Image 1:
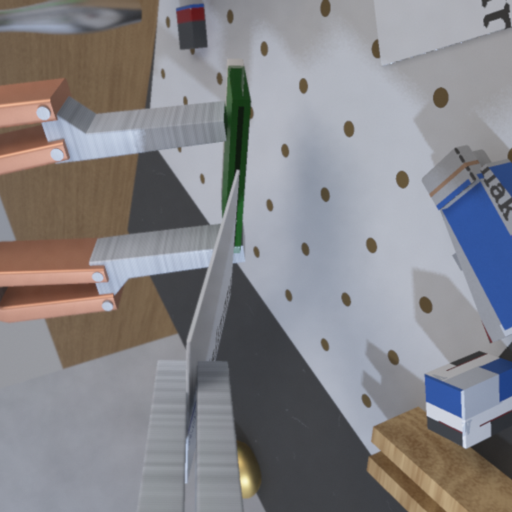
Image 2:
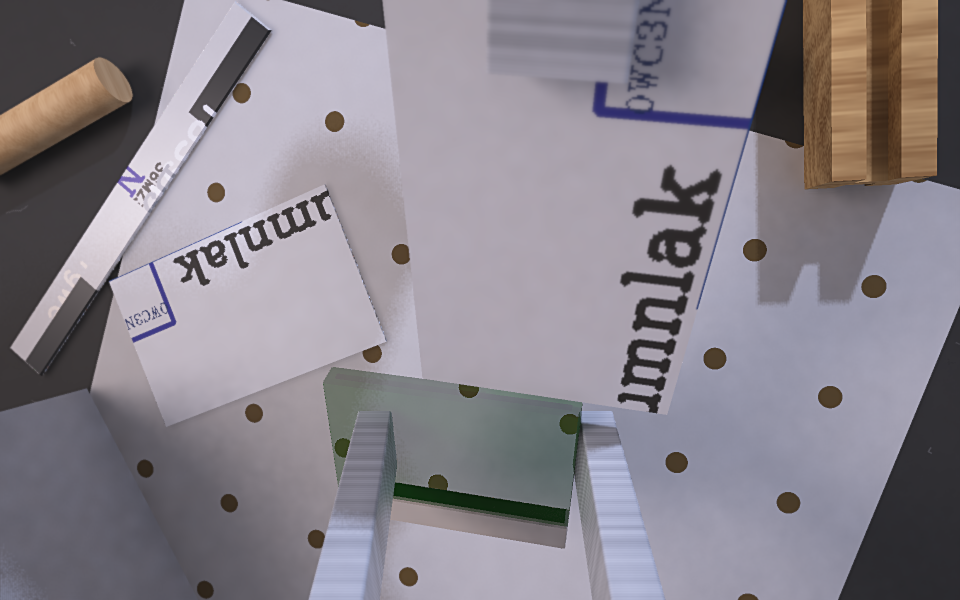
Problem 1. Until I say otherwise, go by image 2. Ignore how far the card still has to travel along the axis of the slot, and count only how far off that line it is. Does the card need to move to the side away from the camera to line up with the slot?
Yes
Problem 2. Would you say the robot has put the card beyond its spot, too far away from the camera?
No
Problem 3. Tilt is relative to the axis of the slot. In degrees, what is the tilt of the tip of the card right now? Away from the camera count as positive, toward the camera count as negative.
+10°
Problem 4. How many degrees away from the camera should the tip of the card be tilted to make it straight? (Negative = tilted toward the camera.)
-10°
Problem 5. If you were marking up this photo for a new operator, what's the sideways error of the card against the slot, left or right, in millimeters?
Right, 20.3 mm
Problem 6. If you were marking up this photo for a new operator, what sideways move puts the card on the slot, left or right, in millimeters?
Left, 20.3 mm
